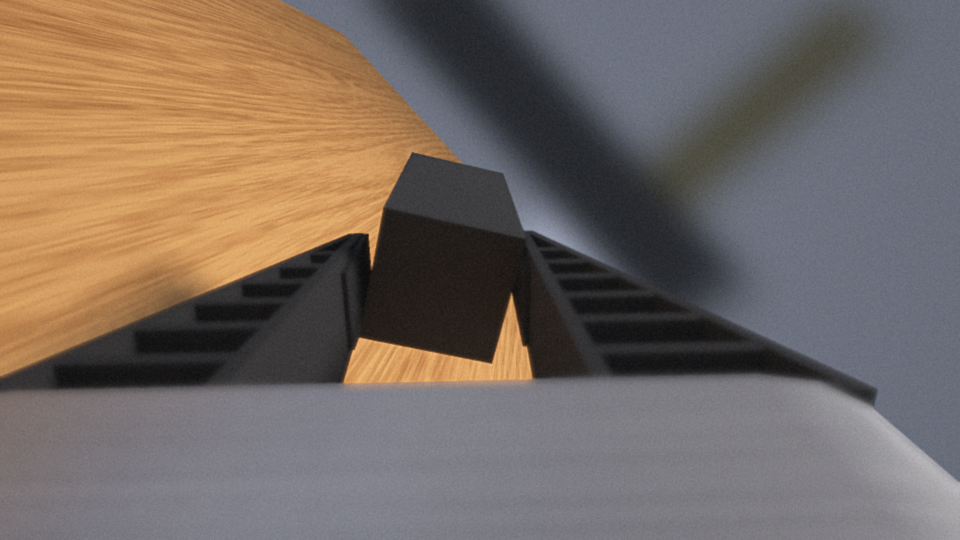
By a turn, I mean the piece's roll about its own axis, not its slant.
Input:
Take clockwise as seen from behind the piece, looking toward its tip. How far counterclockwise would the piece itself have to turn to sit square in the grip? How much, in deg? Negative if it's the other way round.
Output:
14
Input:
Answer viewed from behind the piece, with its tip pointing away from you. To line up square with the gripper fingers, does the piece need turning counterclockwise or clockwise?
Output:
counterclockwise
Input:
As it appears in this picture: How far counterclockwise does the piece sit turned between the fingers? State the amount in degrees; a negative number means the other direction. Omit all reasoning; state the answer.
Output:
-14
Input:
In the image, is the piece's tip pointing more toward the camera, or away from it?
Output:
away
